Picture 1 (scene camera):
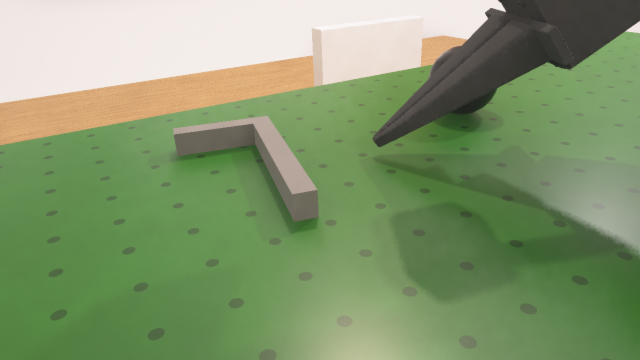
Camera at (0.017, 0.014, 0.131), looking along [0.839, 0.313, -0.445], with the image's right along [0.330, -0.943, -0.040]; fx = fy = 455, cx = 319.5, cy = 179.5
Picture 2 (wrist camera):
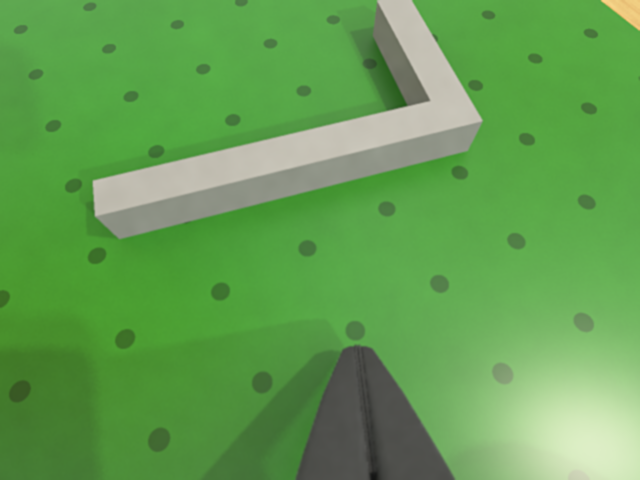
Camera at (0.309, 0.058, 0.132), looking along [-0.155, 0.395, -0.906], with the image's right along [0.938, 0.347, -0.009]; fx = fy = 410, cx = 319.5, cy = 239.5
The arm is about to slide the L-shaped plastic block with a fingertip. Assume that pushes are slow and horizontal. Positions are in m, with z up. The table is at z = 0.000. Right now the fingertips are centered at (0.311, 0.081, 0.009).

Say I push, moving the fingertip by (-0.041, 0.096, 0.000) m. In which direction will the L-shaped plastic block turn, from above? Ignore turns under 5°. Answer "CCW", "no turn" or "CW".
no turn

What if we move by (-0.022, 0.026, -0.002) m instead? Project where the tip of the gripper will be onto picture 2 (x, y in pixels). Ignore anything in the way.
(316, 254)

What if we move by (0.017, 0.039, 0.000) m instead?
(445, 255)

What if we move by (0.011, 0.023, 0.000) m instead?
(413, 294)

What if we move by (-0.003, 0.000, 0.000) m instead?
(346, 349)

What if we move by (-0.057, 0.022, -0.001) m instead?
(215, 229)
